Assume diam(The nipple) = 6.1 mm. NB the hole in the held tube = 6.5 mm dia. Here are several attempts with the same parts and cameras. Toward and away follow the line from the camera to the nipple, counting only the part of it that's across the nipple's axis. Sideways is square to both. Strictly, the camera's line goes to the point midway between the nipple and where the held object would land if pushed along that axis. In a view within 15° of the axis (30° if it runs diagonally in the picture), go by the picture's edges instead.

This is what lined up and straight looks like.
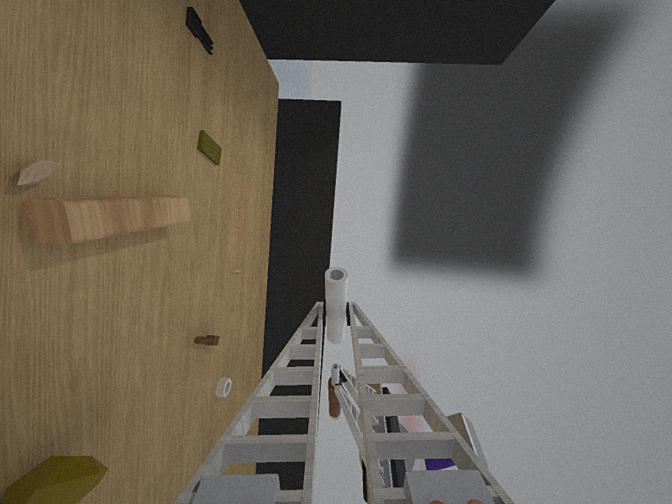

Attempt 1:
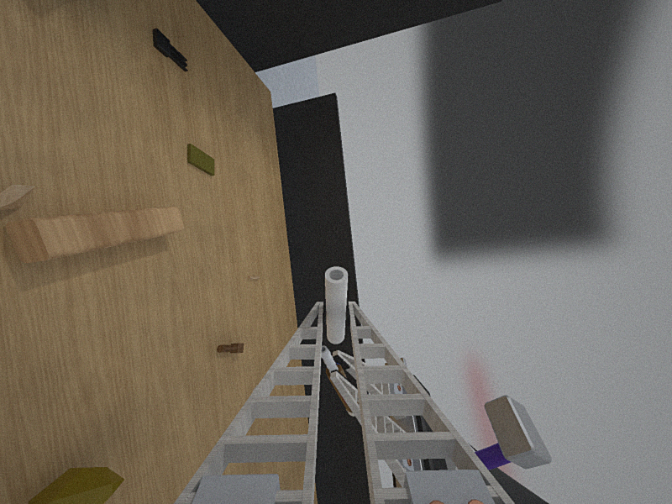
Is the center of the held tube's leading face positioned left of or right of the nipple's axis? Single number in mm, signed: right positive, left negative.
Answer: 10

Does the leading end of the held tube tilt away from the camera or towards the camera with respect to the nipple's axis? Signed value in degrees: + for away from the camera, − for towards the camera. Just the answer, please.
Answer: 7
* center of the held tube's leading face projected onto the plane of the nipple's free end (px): (338, 342)
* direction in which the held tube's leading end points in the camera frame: [-0.01, 0.75, 0.66]

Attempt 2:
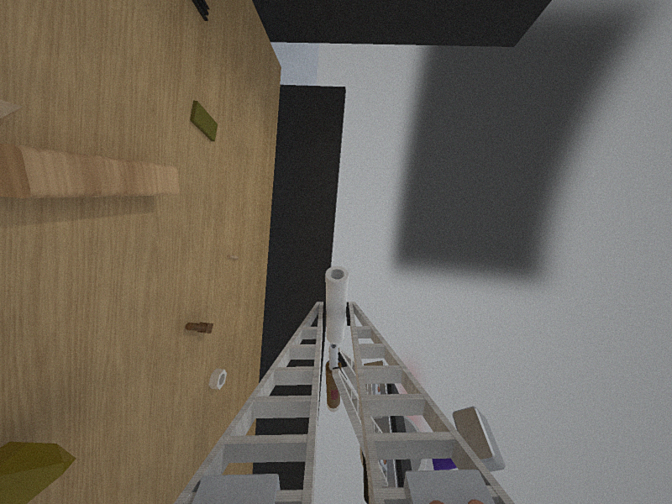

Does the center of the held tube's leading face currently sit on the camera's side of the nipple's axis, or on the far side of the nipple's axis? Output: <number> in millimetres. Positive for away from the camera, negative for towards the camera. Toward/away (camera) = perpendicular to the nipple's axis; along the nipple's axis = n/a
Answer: 2

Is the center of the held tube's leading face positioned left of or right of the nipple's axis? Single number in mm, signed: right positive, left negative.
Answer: 1

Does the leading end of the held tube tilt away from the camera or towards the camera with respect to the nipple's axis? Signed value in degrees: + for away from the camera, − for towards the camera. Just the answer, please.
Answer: -1
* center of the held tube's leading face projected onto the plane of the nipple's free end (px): (335, 343)
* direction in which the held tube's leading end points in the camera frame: [-0.02, 0.76, 0.65]

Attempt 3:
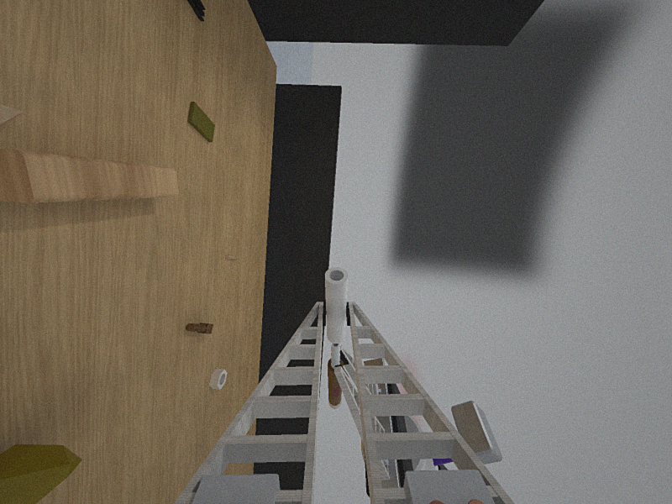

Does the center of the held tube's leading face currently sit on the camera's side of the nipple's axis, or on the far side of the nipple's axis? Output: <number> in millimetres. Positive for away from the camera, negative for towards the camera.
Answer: 0

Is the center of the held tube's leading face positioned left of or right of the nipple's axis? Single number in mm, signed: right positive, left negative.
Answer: 0

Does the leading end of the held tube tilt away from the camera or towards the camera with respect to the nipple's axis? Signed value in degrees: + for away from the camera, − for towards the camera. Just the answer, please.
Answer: 0
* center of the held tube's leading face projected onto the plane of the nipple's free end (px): (335, 344)
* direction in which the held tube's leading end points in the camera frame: [-0.01, 0.74, 0.67]

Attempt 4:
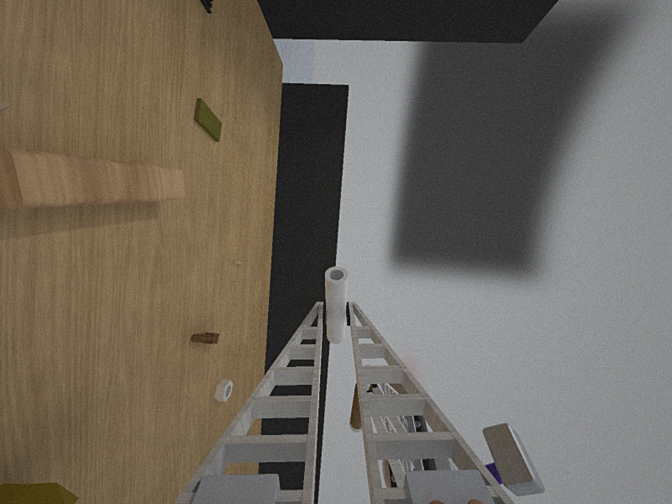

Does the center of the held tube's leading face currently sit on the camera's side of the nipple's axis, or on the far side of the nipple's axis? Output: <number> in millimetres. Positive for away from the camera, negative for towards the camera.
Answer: 15

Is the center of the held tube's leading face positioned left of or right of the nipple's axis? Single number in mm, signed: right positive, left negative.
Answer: -20

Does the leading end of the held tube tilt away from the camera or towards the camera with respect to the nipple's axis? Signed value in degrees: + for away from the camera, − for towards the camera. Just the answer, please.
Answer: 0
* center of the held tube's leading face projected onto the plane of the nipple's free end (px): (335, 338)
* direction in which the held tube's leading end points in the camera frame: [-0.01, 0.75, 0.66]

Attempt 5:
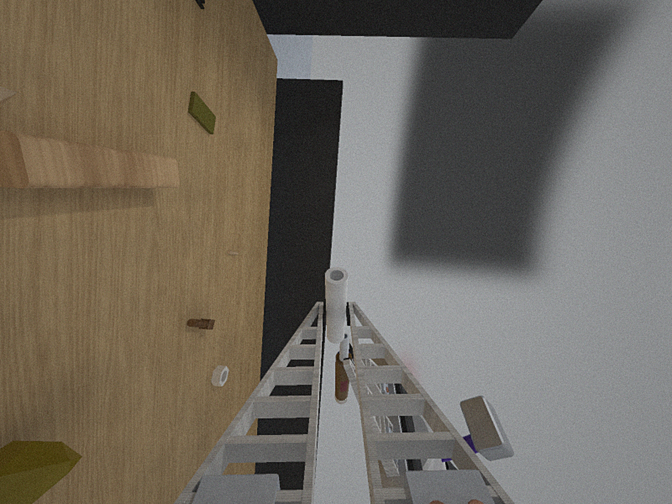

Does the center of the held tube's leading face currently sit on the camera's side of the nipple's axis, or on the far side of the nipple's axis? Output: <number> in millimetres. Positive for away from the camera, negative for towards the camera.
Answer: -1

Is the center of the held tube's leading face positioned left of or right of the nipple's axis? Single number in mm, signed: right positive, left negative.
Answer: -6

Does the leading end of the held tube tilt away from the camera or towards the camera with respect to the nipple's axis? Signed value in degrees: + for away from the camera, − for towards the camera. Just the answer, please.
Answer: 0
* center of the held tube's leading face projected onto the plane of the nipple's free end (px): (335, 336)
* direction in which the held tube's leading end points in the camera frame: [-0.01, 0.74, 0.67]

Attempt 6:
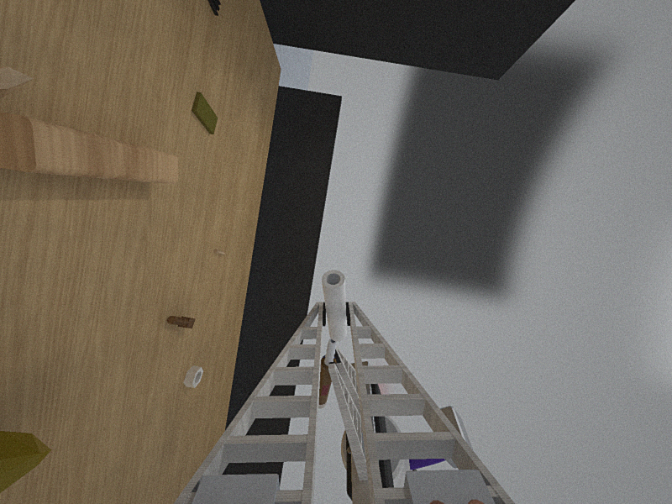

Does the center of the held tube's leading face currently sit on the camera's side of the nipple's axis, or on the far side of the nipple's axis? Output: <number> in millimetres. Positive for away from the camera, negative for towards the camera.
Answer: -2

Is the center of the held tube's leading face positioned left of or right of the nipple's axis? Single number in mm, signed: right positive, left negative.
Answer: 2

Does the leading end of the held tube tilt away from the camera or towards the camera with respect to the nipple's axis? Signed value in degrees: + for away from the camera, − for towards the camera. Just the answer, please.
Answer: 8
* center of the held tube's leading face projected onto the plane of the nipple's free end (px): (335, 344)
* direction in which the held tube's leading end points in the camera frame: [0.05, 0.70, 0.72]

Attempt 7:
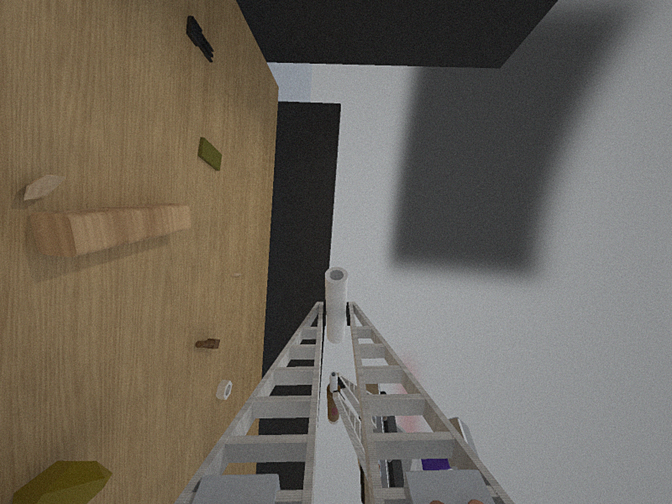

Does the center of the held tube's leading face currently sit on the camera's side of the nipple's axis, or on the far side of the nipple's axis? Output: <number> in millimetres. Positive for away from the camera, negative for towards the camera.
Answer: 2

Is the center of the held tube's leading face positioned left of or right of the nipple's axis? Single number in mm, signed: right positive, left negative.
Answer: 1

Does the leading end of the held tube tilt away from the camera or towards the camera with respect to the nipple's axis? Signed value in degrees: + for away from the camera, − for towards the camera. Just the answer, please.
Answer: 0
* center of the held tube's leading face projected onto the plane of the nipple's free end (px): (335, 371)
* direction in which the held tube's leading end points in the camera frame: [-0.01, 0.75, 0.66]
